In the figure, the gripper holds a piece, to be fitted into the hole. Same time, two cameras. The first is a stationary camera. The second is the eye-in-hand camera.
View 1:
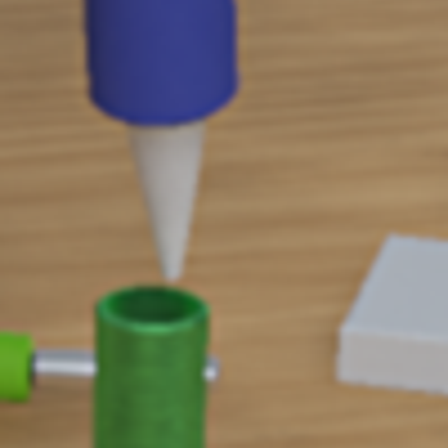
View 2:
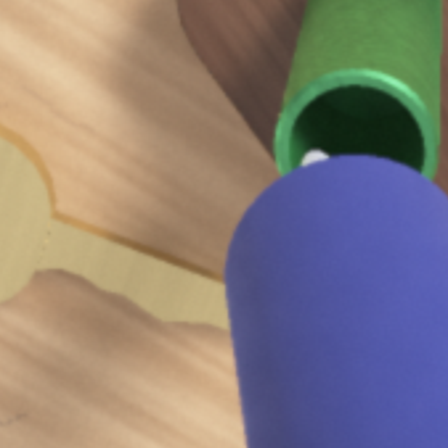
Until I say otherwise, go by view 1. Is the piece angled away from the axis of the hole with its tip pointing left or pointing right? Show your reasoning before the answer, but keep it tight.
Tip at [171, 274]
30 mm back along its center line: [161, 62]
If it were straight, that would be at [178, 45]
The difference has a component of 16.3 px left
At about 8.31 px/mm, that's 16.3 / 8.31 = 2.0 mm
Its back end leans asin(2.0 / 30) = 4° that way, so its tip points right
Answer: right
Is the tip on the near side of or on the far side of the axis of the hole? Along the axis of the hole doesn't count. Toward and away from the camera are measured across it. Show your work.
View 1: tip at [171, 274], hole at [152, 305]
View 2: tip at [315, 164], hole at [356, 151]
Let g be the gap along the axis, d the offset away from view 1's camera, and s the offset to the right in view 1
s ≈ 2.2 mm
In view 1 it looks 3.9 mm out along the axis: 0.92 g + 0.39 d = 3.9
In view 2 it looks -3.4 mm across the axis (right is positive): -0.67 d - 0.74 s = -3.4
Solving: g = 3.1 mm, d = 2.6 mm
Answer: far side
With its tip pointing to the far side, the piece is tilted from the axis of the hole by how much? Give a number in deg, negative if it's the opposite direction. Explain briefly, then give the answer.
If it were straight, the piece would be seen about 67° from end-on
It's seen about 58° from end-on
Its back end leans 67 - 58 = 9° to the near side, so its tip points to the far side
Answer: 9
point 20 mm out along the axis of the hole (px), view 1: [157, 155]
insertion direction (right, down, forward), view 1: [0.01, 0.89, 0.45]
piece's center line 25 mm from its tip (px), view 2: [348, 270]
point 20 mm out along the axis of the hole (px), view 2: [345, 243]
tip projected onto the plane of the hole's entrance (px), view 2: [317, 150]
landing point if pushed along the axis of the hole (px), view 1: [170, 298]
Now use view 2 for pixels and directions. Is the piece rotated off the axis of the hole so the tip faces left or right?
left
